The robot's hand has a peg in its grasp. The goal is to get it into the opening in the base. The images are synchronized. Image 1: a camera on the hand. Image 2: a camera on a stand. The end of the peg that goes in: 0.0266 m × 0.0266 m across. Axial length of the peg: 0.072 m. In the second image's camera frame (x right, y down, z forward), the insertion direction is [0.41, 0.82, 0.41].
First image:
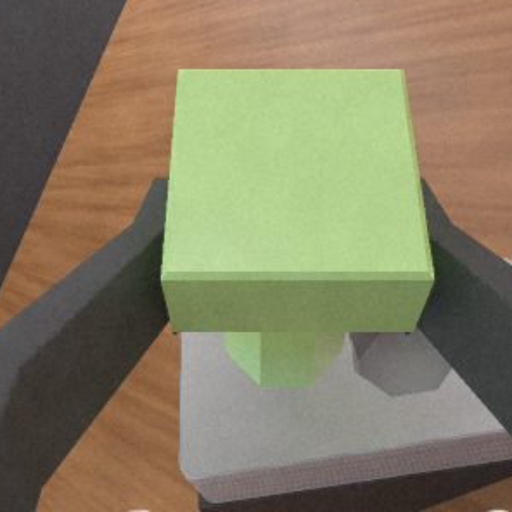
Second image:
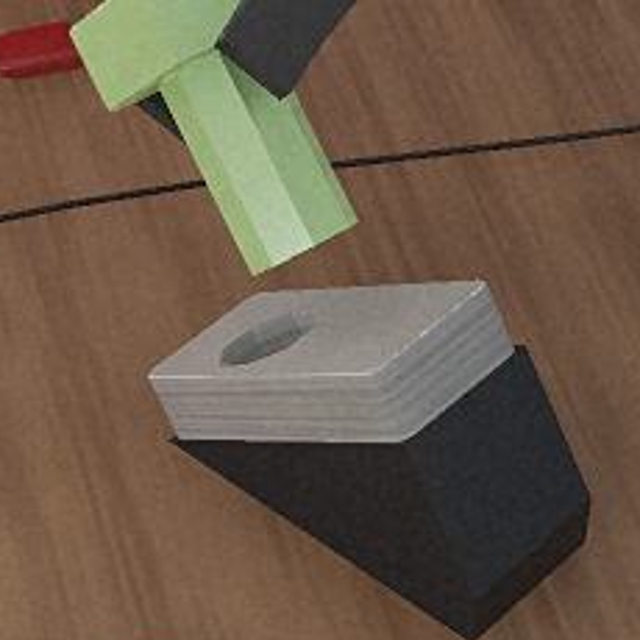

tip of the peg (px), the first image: [283, 328]
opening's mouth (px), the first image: [403, 341]
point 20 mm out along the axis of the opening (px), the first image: [394, 302]
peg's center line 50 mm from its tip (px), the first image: [290, 226]
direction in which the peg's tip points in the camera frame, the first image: [0.00, 0.61, 0.79]
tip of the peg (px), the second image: [305, 249]
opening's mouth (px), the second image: [269, 337]
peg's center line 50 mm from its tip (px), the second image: [211, 59]
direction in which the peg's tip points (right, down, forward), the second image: [0.45, 0.88, 0.15]
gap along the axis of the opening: 0.0223 m
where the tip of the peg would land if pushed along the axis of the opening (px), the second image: [343, 329]
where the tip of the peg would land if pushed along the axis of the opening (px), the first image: [302, 369]
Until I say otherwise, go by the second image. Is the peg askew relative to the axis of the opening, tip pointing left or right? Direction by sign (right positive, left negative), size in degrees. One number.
1
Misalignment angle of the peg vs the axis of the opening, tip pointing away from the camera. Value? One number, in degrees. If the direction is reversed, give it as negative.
-15
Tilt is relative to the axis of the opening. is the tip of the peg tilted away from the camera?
no
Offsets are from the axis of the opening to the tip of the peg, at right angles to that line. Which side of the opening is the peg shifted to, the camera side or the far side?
The camera side, 20.2 mm.
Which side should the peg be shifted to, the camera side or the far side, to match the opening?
The far side, 20.2 mm.
